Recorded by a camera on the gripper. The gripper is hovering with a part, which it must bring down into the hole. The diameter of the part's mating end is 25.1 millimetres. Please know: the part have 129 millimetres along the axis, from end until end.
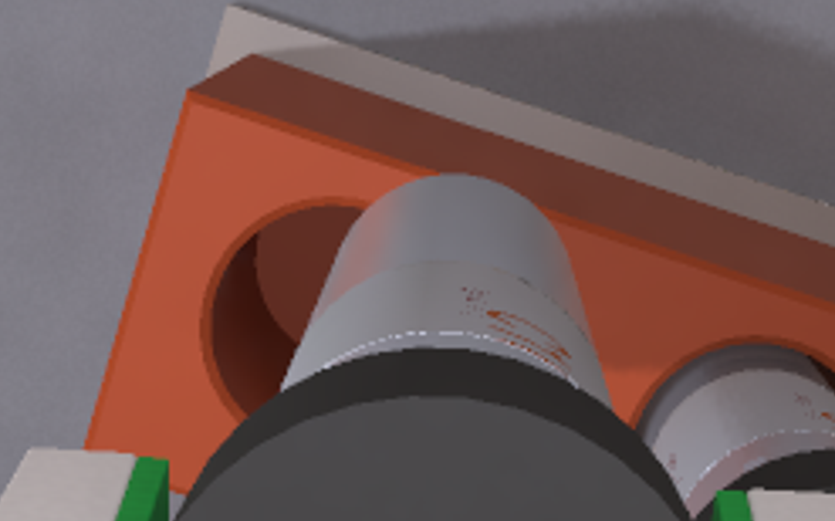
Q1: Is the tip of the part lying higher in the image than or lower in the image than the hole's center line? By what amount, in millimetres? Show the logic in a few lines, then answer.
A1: Leading end at [453, 296], hole at [335, 333]
Gap along the axis ≈ 21.5 mm
Pushed straight in, it lands at [454, 266]
Its miss has a component of 66.4 px up in the image
Scale that way ≈ 8.88 px/mm
Offset = 66.4 / 8.88 = 7.5 mm
Final answer: Higher, 7.5 mm
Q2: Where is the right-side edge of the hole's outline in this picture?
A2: [461, 332]
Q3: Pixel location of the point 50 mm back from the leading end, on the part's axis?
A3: [447, 389]
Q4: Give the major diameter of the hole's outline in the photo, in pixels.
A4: 253 px
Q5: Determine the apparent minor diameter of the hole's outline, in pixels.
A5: 247 px
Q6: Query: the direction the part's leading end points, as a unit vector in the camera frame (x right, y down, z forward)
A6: [-0.01, -0.26, 0.97]
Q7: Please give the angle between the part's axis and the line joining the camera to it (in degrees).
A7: 9°
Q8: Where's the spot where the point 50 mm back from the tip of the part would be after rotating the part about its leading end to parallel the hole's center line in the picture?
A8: [447, 389]
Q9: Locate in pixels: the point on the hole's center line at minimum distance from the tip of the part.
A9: [323, 368]
